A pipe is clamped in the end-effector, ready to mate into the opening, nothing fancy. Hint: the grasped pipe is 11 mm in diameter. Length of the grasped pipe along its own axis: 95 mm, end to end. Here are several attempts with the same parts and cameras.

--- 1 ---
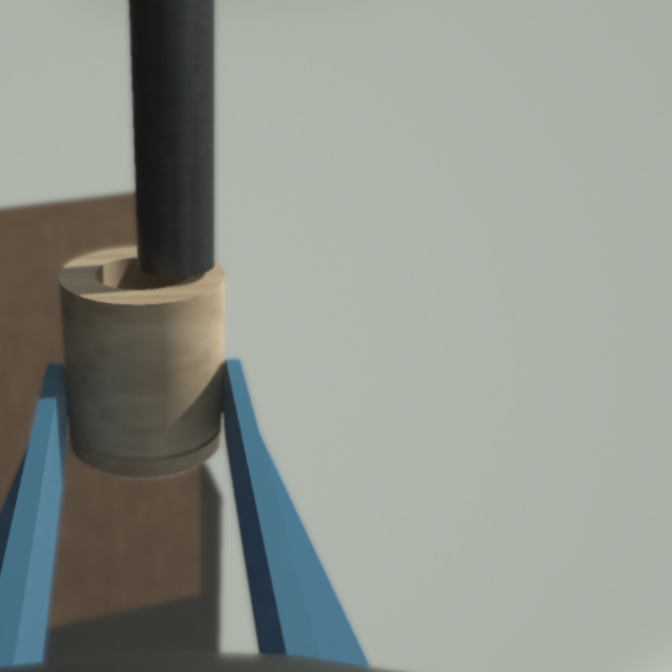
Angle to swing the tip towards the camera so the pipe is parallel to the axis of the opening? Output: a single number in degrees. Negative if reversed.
-3
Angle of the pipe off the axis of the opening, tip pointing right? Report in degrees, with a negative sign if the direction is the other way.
+1
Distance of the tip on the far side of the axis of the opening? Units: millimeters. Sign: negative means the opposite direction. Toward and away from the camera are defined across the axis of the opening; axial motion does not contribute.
+0.1
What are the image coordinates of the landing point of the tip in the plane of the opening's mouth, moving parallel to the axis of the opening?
(176, 272)
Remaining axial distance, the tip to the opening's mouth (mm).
1.1 mm

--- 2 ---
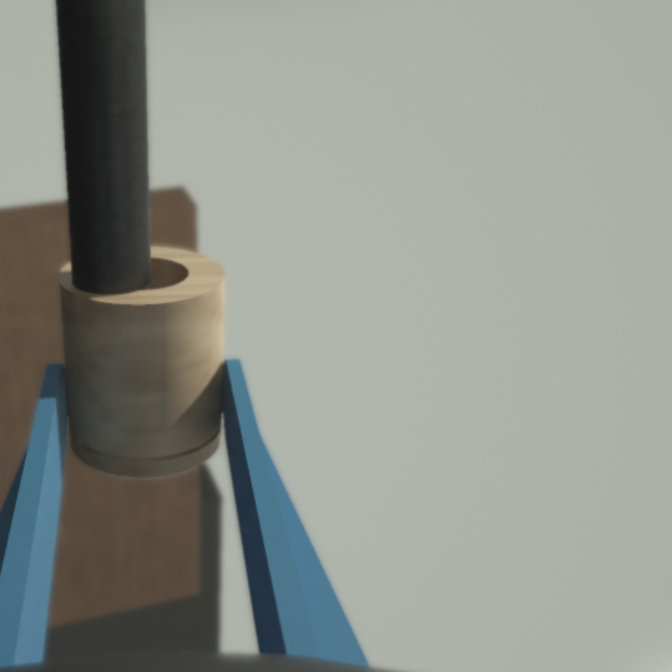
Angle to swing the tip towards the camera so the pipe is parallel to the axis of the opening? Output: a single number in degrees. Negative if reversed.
0
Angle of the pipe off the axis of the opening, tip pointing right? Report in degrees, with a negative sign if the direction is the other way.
0
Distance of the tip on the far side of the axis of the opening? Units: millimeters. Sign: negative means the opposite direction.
-2.9
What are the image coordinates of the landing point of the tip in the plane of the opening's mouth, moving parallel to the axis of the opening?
(111, 281)
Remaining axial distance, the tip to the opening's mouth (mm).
0.2 mm

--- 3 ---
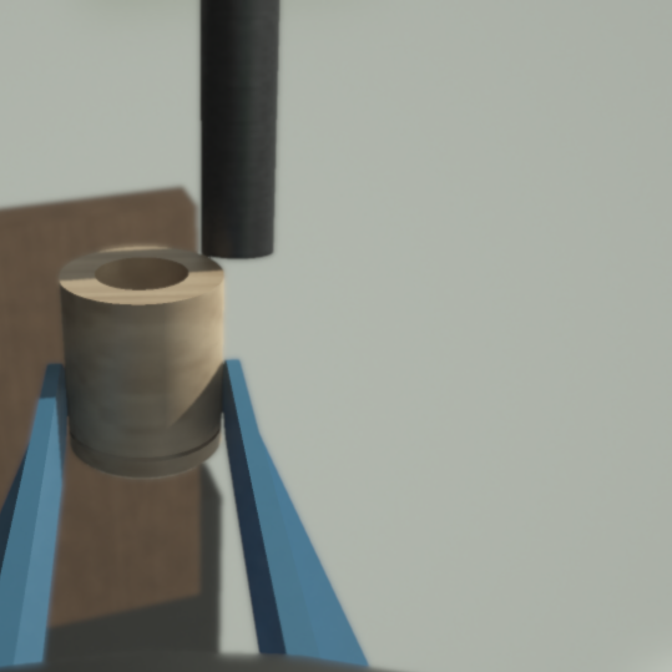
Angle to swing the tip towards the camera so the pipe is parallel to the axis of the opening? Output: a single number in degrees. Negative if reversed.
-6
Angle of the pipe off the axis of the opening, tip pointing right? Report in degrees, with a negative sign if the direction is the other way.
0
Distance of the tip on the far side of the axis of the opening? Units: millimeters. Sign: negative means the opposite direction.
+7.1
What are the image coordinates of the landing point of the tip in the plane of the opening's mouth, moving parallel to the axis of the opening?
(236, 256)
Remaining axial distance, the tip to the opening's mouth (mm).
0.8 mm

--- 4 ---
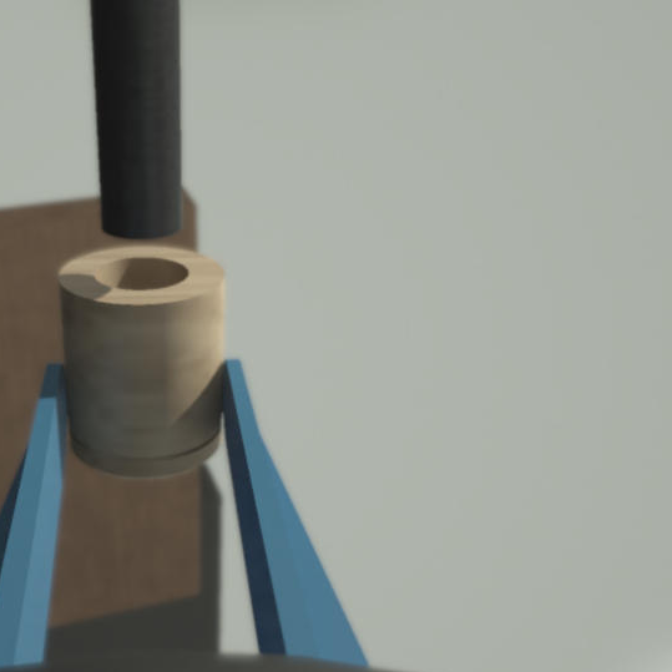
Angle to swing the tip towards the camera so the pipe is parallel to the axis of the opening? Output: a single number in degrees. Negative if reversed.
+1
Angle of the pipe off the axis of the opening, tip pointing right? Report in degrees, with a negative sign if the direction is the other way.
0
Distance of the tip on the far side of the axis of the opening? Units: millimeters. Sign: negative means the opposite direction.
-3.1
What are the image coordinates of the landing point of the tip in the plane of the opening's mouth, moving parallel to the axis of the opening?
(143, 280)
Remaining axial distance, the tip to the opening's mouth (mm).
7.8 mm

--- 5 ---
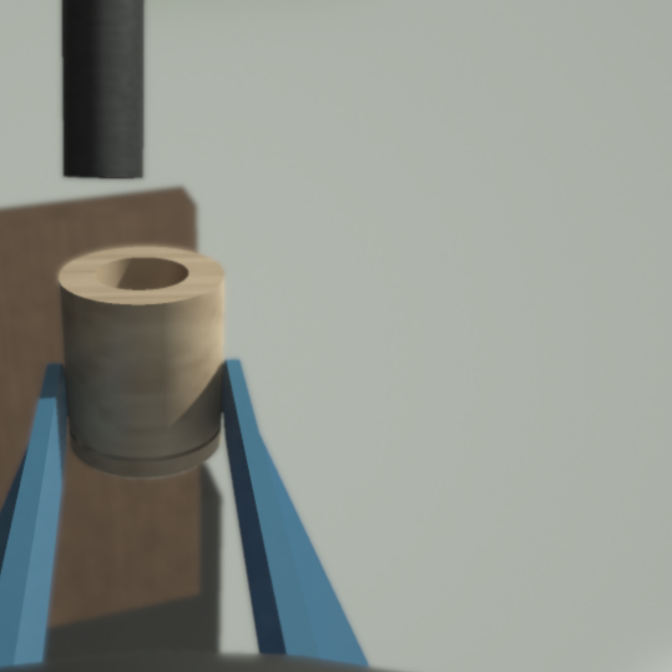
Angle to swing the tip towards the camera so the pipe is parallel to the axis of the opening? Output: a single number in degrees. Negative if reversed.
-17
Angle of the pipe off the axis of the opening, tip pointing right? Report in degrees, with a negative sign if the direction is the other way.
-2
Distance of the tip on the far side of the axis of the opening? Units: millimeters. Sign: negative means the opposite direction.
+0.4
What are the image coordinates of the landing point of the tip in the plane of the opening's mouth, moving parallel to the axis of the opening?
(107, 272)
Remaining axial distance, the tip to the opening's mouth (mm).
13.7 mm

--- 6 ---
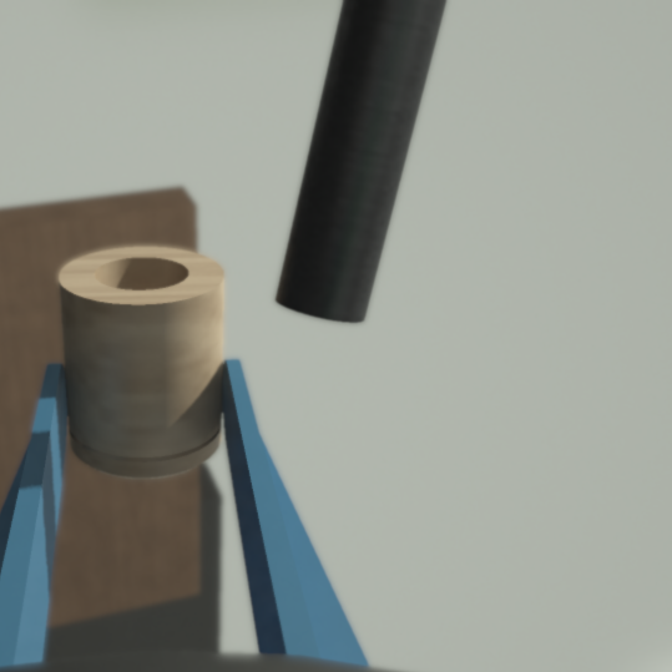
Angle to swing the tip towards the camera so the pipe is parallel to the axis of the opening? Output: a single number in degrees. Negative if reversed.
-10
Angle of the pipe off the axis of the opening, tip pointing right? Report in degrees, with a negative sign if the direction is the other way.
-11
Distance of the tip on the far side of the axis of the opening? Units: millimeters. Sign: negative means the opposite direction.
-20.0
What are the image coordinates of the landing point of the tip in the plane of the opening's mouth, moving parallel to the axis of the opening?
(318, 333)
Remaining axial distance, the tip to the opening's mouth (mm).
3.2 mm

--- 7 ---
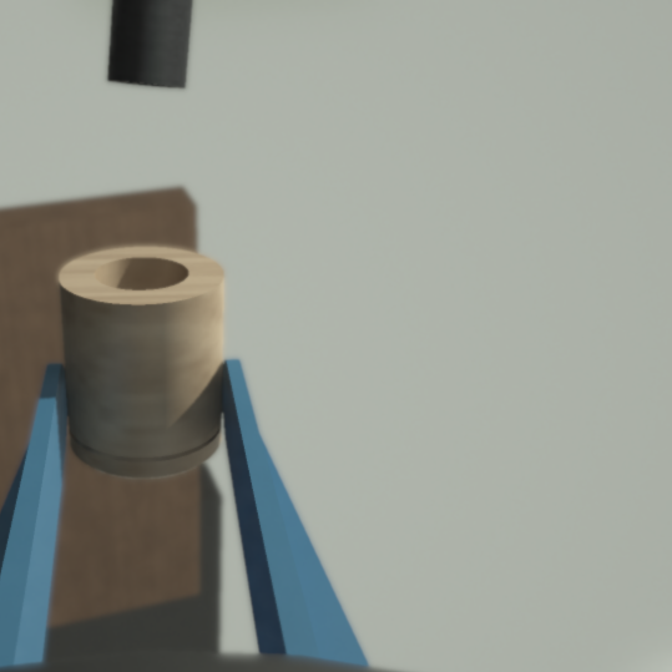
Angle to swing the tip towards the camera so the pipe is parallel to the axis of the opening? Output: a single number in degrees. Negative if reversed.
-11
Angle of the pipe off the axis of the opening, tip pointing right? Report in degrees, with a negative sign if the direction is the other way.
-6
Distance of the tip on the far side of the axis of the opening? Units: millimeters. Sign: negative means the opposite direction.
+7.9
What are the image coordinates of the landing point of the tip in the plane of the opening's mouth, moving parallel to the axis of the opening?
(149, 254)
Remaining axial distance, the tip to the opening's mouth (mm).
24.6 mm
